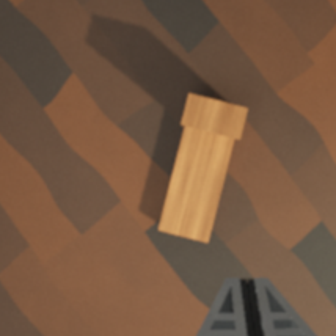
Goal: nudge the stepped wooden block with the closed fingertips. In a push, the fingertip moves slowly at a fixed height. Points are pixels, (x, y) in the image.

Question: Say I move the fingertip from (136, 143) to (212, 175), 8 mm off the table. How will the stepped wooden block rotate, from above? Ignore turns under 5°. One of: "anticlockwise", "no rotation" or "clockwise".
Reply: anticlockwise
